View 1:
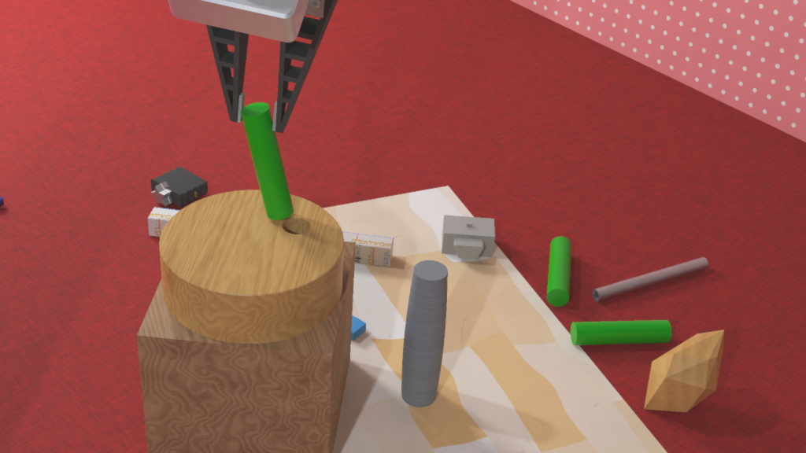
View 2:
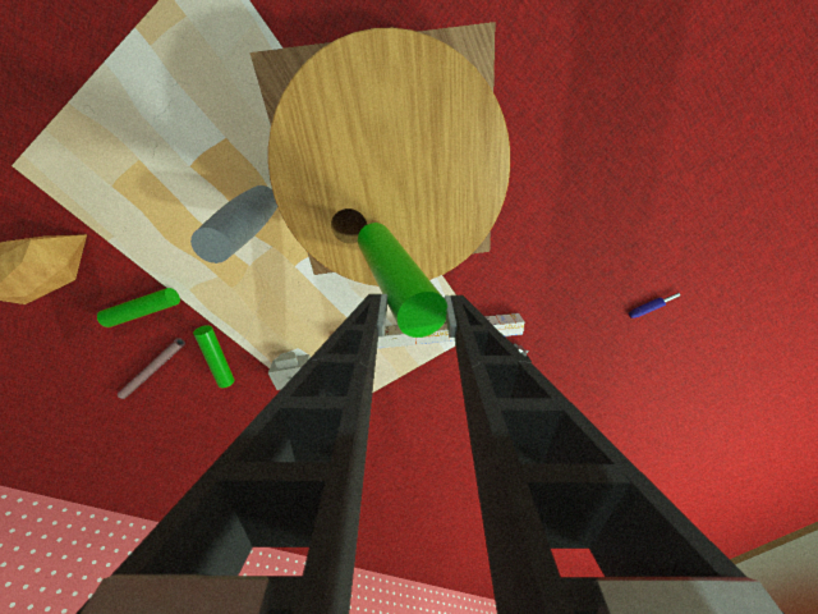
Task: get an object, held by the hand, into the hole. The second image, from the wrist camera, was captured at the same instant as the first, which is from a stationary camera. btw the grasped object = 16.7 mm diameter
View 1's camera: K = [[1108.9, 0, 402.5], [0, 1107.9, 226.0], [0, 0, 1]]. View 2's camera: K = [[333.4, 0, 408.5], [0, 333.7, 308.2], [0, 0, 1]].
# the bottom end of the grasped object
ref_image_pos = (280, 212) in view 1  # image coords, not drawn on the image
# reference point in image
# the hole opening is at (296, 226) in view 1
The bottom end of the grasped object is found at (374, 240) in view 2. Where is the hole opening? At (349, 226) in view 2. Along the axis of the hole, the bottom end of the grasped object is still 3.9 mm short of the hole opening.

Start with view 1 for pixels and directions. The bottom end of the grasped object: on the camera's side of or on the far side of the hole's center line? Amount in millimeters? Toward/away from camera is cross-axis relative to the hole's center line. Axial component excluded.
Far side, 8.6 mm
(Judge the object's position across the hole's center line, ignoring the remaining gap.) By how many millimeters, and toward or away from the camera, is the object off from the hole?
8.6 mm away from the camera.
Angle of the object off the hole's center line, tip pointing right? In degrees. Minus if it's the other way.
12
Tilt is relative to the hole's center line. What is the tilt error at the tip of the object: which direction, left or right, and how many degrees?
Right, 12°
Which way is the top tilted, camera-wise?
Away from the camera.
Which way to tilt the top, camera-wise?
Toward the camera.
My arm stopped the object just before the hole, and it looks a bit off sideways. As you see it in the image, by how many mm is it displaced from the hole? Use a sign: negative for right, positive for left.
+9.9 mm
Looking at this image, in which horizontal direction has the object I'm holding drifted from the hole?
To the left.
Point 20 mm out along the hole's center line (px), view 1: (297, 198)
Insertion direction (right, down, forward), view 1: [-0.06, 0.82, 0.56]
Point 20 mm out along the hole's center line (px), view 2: (346, 241)
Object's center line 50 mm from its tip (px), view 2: (404, 286)
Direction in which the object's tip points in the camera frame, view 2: [-0.30, -0.50, 0.82]
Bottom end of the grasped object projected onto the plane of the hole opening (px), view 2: (374, 237)
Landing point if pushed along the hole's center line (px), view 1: (280, 217)
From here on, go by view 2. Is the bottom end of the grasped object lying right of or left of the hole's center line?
Right
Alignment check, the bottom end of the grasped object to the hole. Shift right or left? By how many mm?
Left, 12.6 mm
